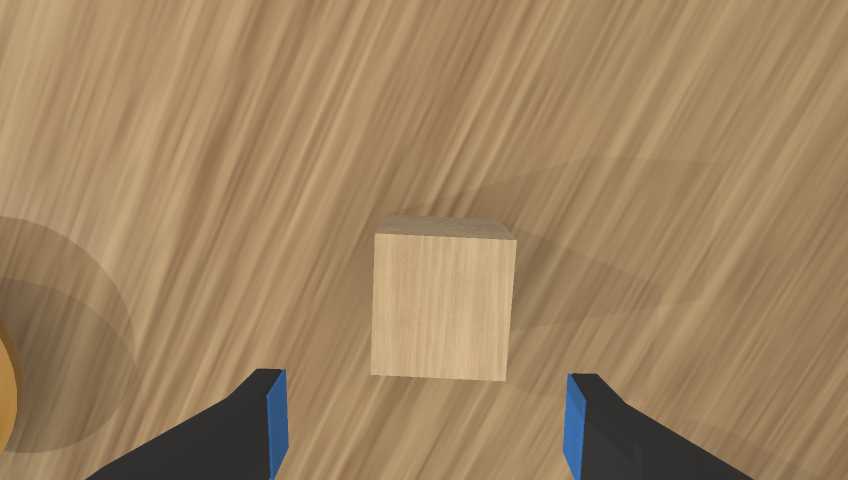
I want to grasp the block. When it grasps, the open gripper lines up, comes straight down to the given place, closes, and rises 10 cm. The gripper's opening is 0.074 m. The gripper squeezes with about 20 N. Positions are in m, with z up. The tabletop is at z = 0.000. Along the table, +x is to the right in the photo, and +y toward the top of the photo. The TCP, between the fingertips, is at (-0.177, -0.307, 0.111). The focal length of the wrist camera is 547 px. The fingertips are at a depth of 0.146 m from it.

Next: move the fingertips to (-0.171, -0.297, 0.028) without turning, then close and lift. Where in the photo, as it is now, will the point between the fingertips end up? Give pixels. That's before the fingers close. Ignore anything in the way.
(441, 289)

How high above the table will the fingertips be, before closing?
0.028 m

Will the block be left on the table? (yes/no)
no
